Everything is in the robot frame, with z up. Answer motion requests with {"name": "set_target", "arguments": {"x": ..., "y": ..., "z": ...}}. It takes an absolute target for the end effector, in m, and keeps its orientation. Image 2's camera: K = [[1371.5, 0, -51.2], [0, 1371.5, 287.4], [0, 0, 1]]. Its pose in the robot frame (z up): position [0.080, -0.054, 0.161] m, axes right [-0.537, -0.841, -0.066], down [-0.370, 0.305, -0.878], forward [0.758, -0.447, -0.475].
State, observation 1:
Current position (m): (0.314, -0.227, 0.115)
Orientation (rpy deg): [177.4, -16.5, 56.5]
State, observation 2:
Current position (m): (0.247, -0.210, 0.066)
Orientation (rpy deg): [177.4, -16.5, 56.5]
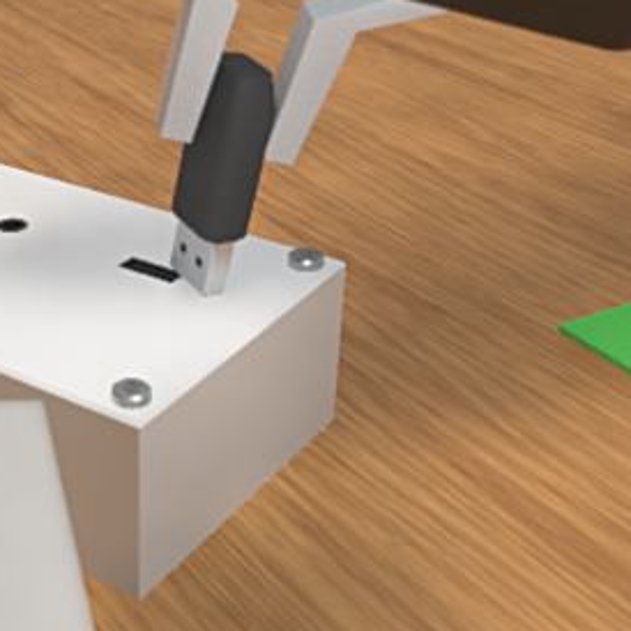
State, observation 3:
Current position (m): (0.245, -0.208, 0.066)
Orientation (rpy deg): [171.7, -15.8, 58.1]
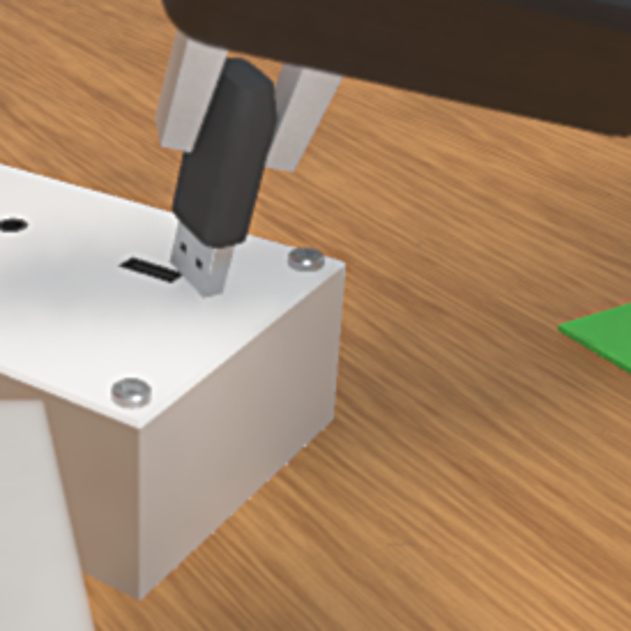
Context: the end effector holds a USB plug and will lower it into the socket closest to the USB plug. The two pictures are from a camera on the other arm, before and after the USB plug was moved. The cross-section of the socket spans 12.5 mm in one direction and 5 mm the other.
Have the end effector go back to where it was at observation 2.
{"name": "set_target", "arguments": {"x": 0.247, "y": -0.210, "z": 0.066}}
